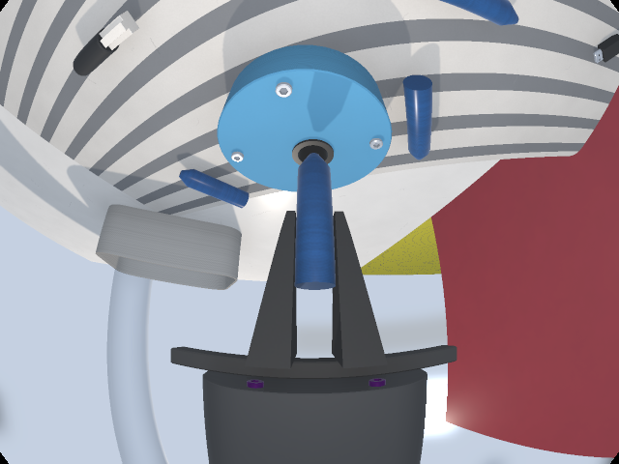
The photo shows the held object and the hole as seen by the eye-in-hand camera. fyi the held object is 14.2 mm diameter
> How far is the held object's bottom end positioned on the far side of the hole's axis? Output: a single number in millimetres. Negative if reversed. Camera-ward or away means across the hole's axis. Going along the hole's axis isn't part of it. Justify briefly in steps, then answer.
Leading end at [313, 156], hole at [312, 155]
Gap along the axis ≈ 6.6 mm
Pushed straight in, it lands at [313, 146]
Its miss has a component of 9.1 px toward the camera
Scale that way ≈ 1.36 px/mm
Offset = 9.1 / 1.36 = 6.7 mm
Answer: -6.7
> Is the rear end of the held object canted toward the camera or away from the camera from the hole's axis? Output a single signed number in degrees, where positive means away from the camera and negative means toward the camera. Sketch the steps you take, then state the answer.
If it were straight, the held object would be seen about 49° from end-on
It's seen about 47° from end-on
Its rear end leans 49 - 47 = 2° toward the camera, so its leading end points away from the camera
Answer: -2
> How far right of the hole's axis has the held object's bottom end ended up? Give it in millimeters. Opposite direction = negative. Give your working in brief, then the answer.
Leading end at [313, 156], hole at [312, 155]
Gap along the axis ≈ 6.6 mm
Pushed straight in, it lands at [313, 146]
Its miss has a component of 1.0 px right
Scale that way ≈ 2.06 px/mm
Offset = 1.0 / 2.06 = 0.5 mm
Answer: 0.5
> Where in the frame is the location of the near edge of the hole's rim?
[312, 145]
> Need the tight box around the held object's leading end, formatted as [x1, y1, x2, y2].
[308, 152, 319, 160]
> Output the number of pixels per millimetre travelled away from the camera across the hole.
1.3
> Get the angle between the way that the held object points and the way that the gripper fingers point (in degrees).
3°
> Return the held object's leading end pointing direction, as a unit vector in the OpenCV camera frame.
[0.00, -0.91, 0.41]
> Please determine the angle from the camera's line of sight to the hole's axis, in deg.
49°
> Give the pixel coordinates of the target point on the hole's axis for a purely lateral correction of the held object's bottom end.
[313, 165]
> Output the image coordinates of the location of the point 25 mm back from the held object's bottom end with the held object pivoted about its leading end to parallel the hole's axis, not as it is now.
[314, 203]
